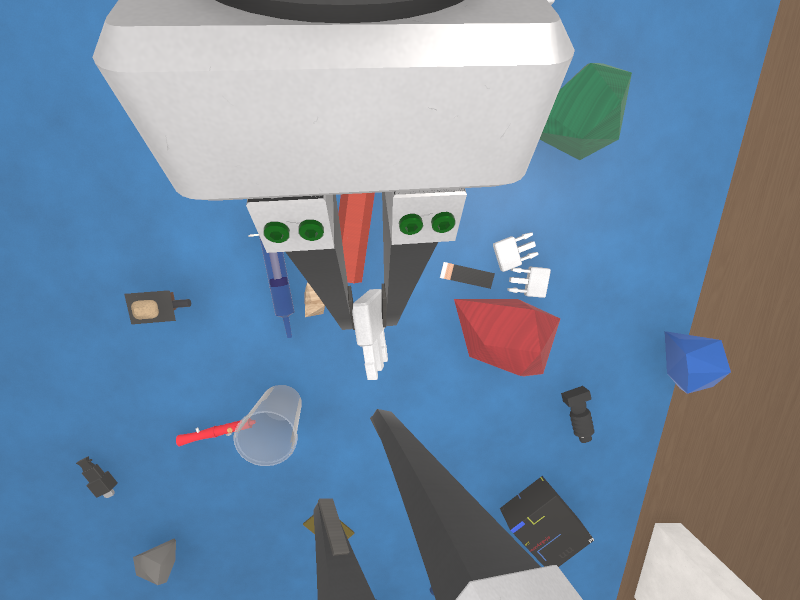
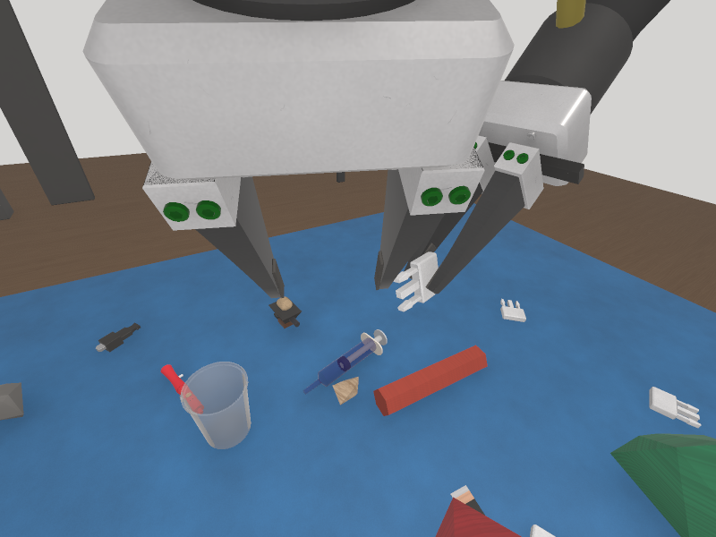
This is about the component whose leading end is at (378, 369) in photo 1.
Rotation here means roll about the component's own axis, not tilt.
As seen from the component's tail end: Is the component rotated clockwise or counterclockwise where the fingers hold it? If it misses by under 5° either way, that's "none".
clockwise
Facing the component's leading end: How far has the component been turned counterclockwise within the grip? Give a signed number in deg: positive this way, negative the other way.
18
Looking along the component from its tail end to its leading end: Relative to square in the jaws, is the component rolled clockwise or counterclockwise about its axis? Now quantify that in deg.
18° clockwise
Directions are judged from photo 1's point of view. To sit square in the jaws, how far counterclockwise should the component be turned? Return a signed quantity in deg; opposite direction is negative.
18
